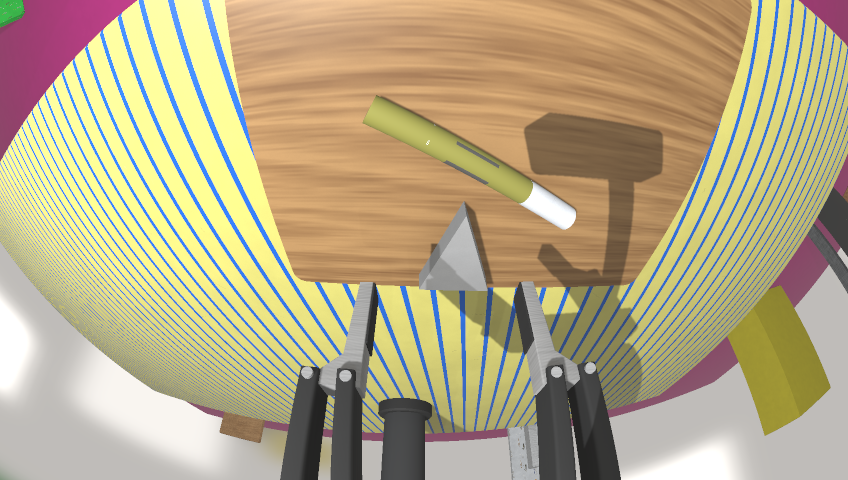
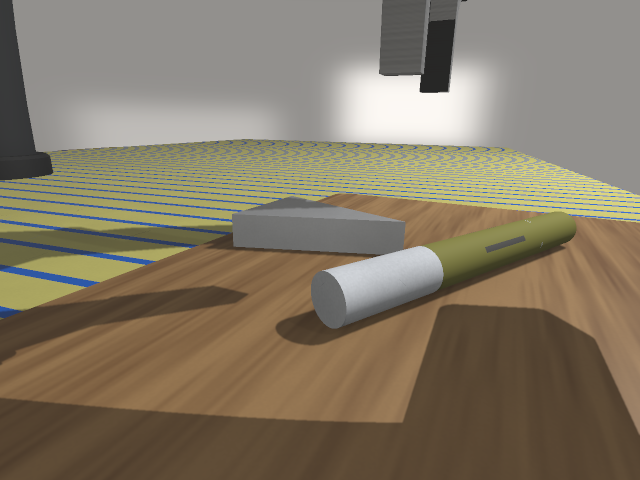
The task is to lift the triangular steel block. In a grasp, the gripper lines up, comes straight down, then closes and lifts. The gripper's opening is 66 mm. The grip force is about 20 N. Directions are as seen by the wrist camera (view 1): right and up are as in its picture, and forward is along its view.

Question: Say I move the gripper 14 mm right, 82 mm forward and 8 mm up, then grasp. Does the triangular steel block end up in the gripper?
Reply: Yes
